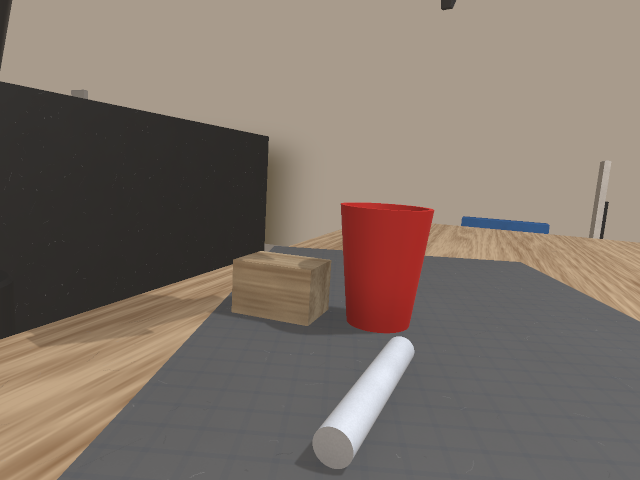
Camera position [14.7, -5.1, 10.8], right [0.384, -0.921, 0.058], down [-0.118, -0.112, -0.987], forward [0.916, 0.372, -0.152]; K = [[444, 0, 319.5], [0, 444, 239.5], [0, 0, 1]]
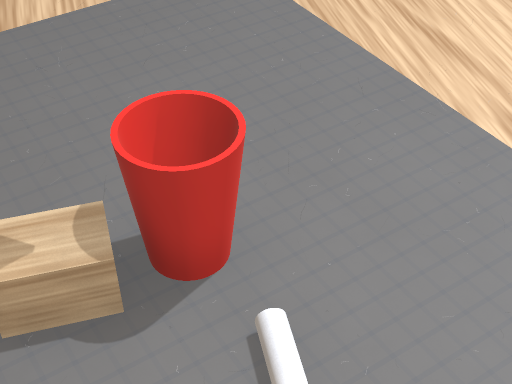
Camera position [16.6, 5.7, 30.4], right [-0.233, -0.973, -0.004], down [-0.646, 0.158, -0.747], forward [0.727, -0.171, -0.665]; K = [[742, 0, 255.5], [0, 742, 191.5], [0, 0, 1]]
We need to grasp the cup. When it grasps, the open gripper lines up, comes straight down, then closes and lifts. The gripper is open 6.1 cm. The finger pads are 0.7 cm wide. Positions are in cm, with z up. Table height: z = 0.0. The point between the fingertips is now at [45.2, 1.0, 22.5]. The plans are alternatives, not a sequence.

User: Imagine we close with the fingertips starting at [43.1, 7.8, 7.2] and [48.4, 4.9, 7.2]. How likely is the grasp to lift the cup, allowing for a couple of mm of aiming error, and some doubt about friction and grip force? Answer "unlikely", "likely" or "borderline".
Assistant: unlikely

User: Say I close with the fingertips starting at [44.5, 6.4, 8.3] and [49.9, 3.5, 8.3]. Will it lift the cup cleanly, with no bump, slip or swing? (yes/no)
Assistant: no

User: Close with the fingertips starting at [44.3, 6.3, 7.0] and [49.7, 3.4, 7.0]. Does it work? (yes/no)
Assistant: no

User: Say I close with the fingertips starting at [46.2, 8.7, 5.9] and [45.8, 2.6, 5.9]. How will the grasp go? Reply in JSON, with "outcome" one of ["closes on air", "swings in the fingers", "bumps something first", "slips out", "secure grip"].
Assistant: {"outcome": "secure grip"}

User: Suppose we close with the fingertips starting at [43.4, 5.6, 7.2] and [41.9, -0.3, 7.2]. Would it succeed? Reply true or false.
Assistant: false

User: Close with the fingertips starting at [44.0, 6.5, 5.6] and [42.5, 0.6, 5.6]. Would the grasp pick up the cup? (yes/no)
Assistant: no
